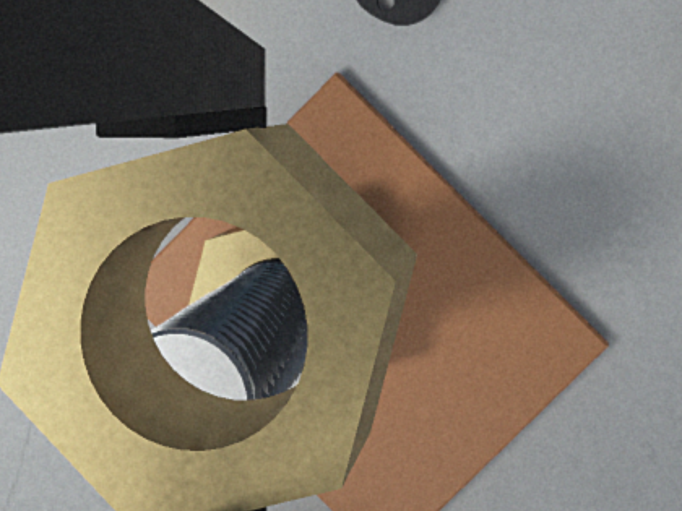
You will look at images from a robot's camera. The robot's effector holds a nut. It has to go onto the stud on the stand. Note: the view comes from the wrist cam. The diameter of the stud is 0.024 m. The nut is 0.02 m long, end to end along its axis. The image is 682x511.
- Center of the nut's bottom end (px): (242, 299)
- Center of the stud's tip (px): (177, 405)
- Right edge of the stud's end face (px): (247, 407)
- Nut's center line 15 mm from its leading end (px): (207, 323)
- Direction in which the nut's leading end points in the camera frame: [0.11, 0.01, 0.99]
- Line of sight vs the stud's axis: 23 degrees
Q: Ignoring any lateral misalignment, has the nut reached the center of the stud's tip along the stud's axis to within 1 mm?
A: No
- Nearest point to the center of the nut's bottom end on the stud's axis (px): (92, 479)
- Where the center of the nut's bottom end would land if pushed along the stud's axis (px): (300, 258)
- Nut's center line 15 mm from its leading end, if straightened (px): (207, 324)
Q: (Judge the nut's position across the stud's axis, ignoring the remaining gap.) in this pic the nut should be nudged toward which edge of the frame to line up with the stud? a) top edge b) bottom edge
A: b
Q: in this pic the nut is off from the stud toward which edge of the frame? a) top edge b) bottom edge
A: a
